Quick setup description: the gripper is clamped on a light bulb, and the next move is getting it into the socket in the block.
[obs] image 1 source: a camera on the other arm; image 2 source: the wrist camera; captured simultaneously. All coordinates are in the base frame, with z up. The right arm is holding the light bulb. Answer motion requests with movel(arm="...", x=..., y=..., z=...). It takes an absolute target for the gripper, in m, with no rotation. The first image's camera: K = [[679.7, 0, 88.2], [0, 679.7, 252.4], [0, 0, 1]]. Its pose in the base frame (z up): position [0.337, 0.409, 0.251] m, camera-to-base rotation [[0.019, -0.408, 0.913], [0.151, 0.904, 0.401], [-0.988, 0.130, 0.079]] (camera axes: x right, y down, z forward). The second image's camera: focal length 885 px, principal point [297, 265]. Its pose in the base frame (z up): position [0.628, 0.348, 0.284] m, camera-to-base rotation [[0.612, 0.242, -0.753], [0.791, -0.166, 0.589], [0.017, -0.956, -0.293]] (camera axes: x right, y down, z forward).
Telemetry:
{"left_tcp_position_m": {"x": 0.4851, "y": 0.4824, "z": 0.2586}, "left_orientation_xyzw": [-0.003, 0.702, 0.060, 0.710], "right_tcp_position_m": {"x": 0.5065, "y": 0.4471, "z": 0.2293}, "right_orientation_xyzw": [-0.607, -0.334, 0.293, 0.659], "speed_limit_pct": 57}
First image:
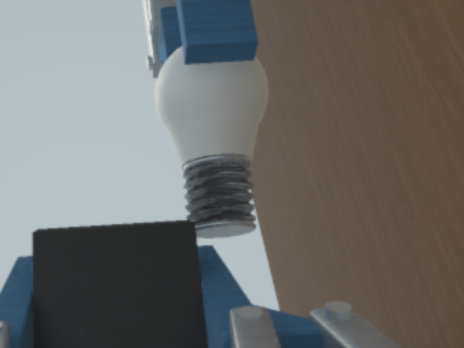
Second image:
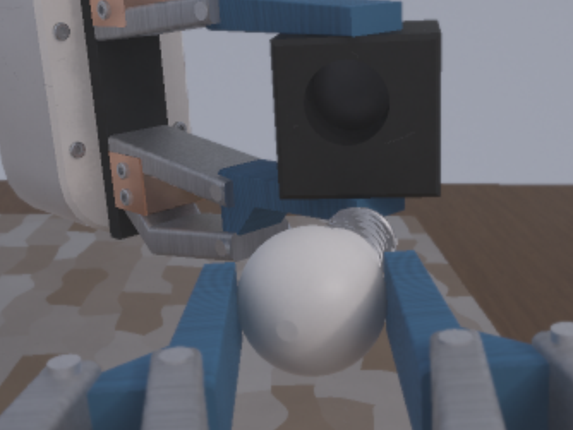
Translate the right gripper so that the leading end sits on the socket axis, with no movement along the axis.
movel(arm="right", x=0.5046, y=0.4430, z=0.2590)
